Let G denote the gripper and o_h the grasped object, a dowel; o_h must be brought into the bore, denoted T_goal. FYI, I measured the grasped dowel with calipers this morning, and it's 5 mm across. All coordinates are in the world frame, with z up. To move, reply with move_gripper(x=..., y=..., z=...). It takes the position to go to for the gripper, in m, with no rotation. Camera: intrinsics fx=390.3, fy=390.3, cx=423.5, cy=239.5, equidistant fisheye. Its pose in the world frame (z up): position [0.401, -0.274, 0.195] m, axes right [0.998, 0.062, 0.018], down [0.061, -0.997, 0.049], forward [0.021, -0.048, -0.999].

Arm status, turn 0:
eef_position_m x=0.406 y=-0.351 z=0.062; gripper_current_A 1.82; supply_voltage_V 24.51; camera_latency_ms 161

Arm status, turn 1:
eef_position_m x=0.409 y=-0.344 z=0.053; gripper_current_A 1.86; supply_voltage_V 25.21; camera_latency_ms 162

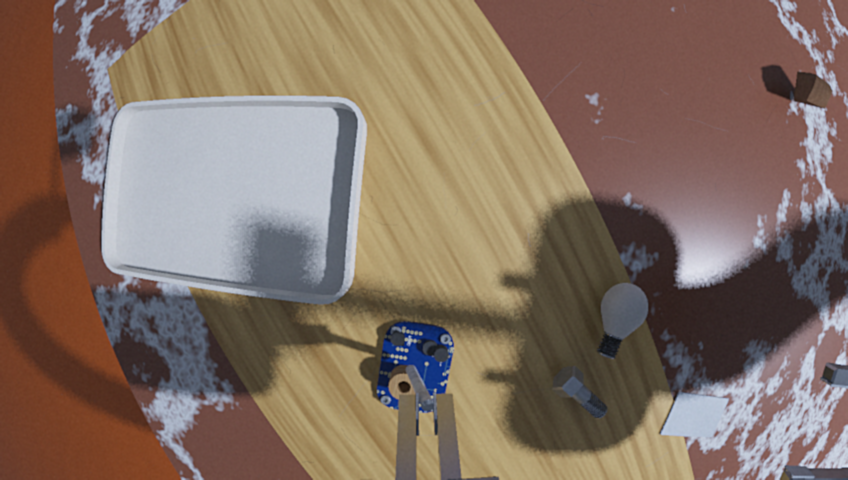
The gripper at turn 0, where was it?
x=0.406 y=-0.351 z=0.062
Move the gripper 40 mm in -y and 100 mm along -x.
move_gripper(x=0.309, y=-0.384, z=0.053)
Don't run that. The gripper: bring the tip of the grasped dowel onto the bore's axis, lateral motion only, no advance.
move_gripper(x=0.406, y=-0.354, z=0.053)
